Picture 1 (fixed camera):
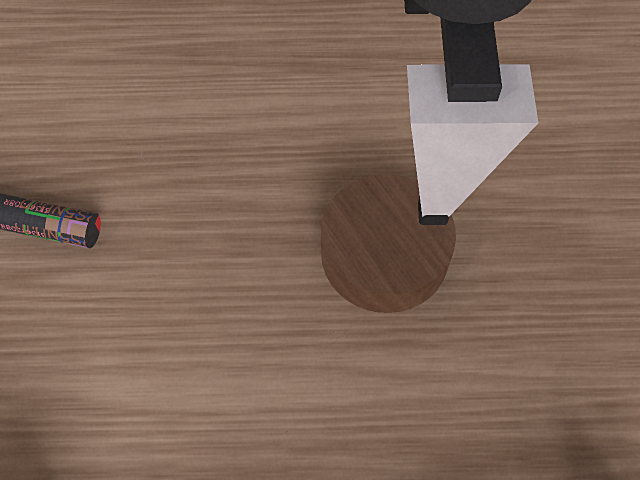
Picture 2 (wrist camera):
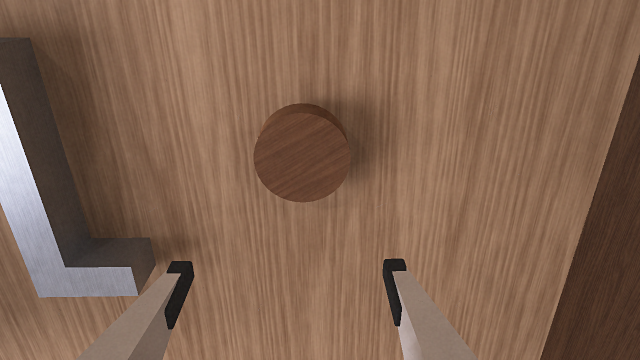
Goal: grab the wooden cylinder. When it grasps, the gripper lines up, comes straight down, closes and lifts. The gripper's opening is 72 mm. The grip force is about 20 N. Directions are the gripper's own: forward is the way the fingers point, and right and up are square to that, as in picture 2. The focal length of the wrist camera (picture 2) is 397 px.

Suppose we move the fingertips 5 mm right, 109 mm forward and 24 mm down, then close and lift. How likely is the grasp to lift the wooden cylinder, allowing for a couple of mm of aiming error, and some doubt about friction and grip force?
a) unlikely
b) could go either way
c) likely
a

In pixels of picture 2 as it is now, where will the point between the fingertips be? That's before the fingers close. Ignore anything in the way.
(305, 191)

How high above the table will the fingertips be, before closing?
7 mm

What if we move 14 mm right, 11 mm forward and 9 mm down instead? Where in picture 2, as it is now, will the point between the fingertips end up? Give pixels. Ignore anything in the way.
(324, 268)

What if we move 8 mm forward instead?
(289, 255)

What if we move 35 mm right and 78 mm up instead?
(398, 55)

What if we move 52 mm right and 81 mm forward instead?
(387, 176)
